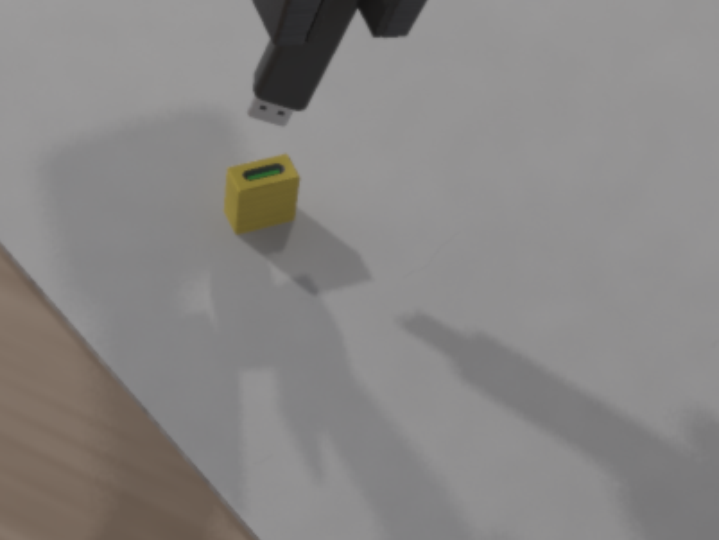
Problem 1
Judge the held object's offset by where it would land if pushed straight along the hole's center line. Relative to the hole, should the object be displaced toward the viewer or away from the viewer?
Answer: Toward the viewer
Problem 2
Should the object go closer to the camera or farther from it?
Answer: Closer
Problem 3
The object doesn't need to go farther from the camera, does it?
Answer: No, it doesn't.
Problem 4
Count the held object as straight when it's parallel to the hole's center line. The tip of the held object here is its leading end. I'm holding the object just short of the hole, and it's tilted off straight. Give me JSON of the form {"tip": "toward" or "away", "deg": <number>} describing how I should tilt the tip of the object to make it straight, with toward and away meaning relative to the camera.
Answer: {"tip": "away", "deg": 5}
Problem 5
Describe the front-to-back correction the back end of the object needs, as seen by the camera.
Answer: Leaning toward the camera
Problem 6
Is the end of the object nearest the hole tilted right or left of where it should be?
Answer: left
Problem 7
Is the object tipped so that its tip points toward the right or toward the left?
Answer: Its tip points toward the left.
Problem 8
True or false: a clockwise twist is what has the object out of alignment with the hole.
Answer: True
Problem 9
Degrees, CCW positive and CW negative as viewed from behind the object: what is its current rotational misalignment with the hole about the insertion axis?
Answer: -24°
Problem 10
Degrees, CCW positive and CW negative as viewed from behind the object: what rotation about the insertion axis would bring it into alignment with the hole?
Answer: 24°
